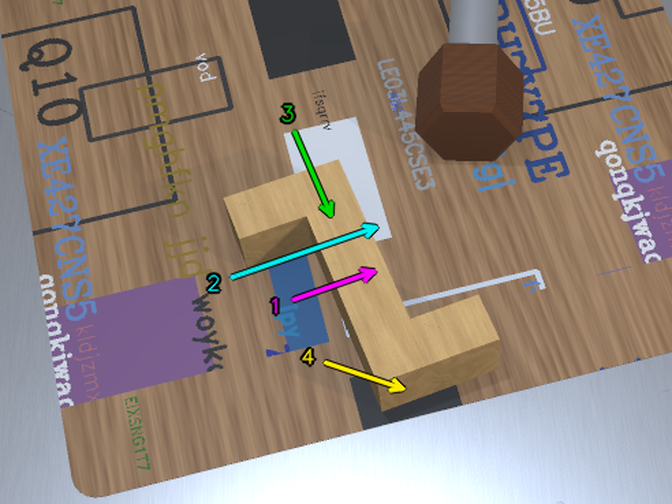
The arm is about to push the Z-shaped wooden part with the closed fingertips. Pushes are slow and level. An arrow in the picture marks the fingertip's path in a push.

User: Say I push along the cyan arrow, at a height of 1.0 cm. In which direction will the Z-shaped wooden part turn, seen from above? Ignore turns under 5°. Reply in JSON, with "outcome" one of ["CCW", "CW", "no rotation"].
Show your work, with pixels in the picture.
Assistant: The push goes from (232, 277) to (375, 227).
In the picture, it goes mostly right.
The center of mass is at (359, 282). Projected to the push's height, it's at (360, 286).
The push's line passes above the center of mass.
Pushing right, above the center of mass, turns it clockwise.
Answer: {"outcome": "CW"}
